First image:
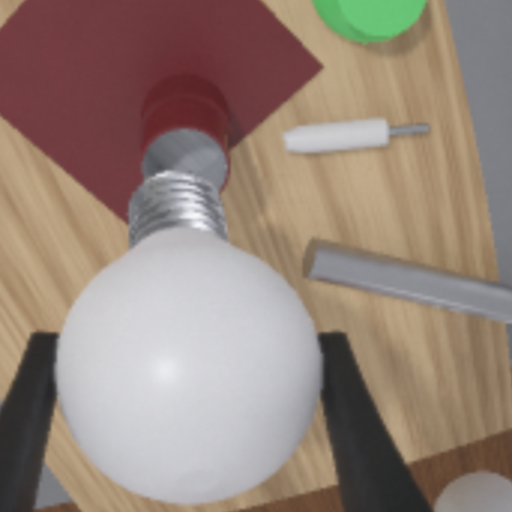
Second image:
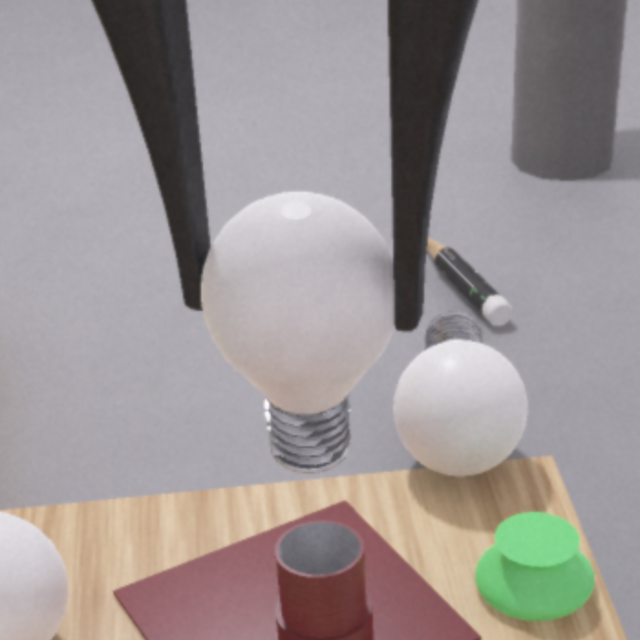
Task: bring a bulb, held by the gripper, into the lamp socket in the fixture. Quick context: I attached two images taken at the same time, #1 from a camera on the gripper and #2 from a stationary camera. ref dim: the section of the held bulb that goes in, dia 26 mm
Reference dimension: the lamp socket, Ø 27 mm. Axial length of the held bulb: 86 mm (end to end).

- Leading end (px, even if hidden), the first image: [175, 207]
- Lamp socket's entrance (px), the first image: [184, 168]
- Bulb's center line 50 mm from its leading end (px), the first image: [186, 342]
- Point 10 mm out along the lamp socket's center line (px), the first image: [184, 182]
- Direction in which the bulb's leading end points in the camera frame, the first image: [-0.06, -0.61, 0.79]
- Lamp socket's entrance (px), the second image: [319, 547]
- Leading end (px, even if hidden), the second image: [310, 446]
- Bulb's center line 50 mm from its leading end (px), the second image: [302, 319]
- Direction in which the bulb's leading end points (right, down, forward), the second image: [-0.02, 0.64, 0.77]
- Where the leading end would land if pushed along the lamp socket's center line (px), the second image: [316, 537]
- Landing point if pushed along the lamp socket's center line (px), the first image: [177, 153]
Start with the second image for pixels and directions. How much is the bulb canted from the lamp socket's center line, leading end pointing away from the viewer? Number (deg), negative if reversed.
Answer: 9
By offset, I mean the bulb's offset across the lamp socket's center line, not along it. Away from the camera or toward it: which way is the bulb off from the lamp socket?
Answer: away
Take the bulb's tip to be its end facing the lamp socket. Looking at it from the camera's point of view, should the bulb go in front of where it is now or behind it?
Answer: front
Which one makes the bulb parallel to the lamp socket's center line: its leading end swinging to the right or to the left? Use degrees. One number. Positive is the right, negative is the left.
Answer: 1
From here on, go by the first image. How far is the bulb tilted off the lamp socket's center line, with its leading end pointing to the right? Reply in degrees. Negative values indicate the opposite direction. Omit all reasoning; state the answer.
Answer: -4
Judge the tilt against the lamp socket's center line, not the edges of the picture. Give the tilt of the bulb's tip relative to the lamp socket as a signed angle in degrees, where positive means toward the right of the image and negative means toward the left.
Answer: -4°
